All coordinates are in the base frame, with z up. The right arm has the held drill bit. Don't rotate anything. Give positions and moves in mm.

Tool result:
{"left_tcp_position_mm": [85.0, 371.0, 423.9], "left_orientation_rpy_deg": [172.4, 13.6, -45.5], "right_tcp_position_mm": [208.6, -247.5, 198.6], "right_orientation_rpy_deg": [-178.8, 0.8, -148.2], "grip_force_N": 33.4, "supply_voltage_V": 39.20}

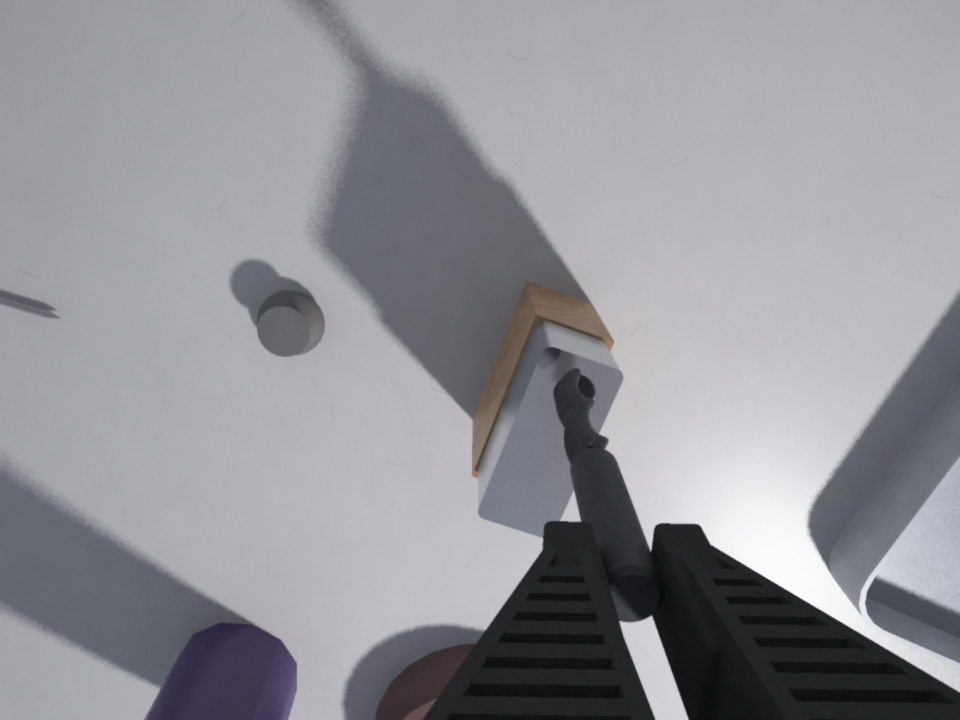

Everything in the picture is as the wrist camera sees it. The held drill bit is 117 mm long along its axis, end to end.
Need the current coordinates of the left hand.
[85.0, 371.0, 423.9]
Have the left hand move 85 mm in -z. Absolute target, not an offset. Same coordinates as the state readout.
[85.0, 371.0, 338.9]
